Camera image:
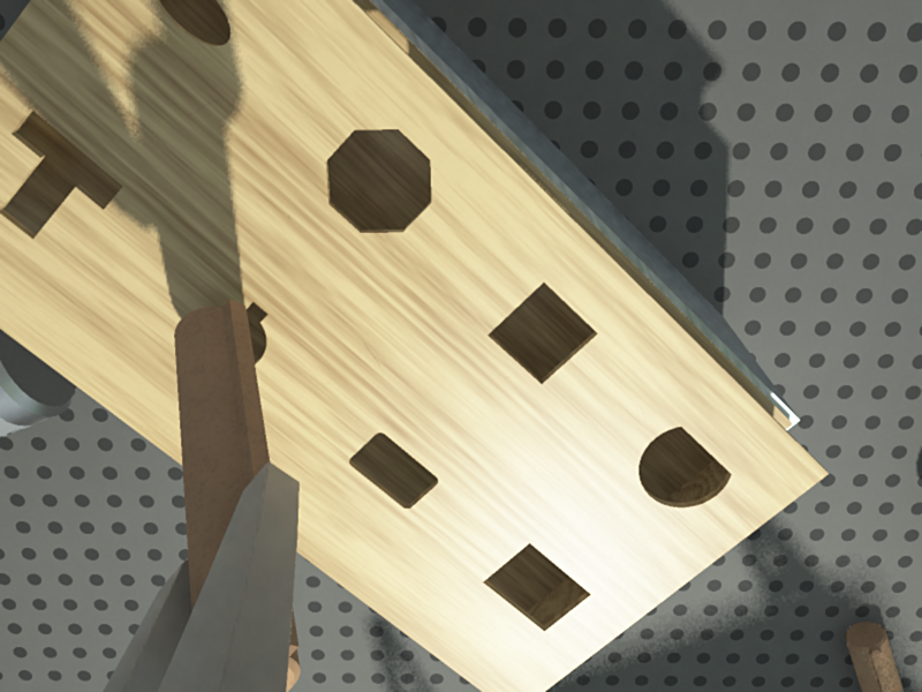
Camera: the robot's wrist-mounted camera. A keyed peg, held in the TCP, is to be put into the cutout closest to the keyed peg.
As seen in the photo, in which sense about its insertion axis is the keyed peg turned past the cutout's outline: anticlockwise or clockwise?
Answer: anticlockwise
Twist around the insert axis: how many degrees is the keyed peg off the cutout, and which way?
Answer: 5°, counterclockwise
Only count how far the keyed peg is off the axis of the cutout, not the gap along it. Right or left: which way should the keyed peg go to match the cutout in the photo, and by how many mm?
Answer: Right, 2.1 mm
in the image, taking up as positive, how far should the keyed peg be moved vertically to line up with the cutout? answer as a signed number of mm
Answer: -3.0 mm
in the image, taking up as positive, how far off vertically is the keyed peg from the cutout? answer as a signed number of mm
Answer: +3.0 mm
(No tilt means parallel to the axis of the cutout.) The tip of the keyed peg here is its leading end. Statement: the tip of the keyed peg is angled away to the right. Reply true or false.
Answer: false
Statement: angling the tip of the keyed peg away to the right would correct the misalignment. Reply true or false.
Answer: true
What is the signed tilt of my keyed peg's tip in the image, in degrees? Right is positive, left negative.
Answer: -15°
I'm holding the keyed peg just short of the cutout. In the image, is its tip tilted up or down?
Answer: Up
